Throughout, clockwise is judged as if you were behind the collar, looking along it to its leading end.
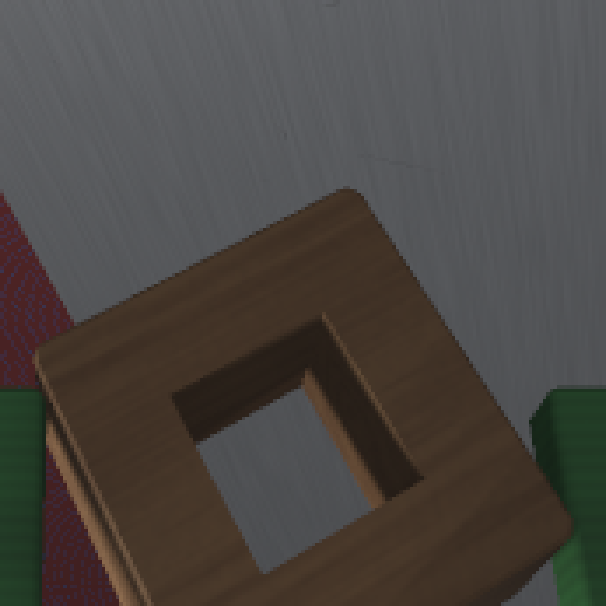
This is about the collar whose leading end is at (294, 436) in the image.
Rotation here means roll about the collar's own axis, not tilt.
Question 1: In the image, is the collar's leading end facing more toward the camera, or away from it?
Toward
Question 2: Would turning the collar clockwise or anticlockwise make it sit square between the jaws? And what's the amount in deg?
Anticlockwise, 27°
